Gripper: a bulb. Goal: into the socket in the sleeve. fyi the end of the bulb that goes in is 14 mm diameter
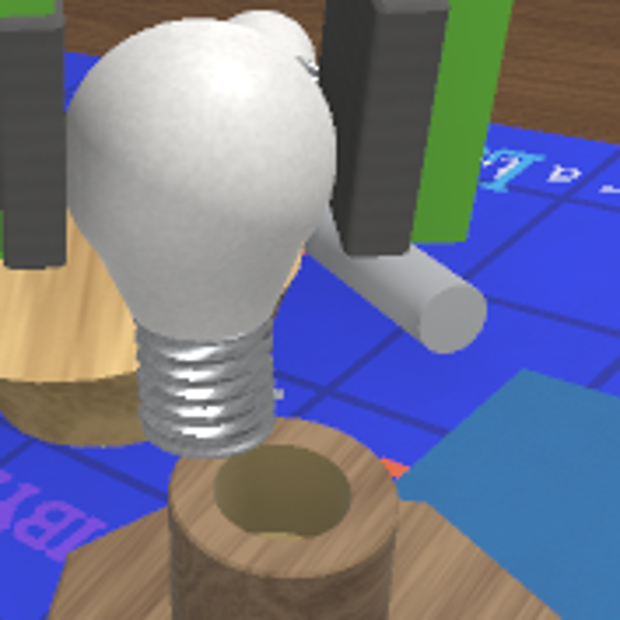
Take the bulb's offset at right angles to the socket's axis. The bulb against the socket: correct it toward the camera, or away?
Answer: away
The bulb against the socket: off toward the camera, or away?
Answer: toward the camera
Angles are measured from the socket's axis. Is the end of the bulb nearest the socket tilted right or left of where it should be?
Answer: right
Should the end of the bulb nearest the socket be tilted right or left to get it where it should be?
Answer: left
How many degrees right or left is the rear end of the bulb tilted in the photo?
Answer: 2° left.
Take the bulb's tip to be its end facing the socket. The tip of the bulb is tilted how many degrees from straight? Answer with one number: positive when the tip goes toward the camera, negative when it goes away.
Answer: +9°
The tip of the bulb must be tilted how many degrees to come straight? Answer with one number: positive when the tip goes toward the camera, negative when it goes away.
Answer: -9°
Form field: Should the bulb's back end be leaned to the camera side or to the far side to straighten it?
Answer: The back end should be leaned 9° to the camera side.
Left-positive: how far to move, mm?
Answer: -7.8 mm
